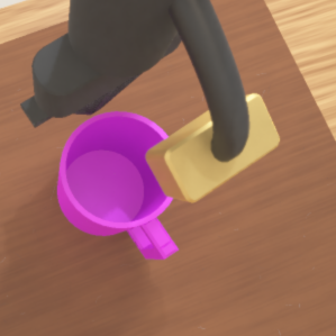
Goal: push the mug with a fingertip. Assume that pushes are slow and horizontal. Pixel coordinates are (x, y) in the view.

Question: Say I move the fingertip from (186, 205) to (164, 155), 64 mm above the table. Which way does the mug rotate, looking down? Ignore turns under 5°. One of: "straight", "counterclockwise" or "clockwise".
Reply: counterclockwise
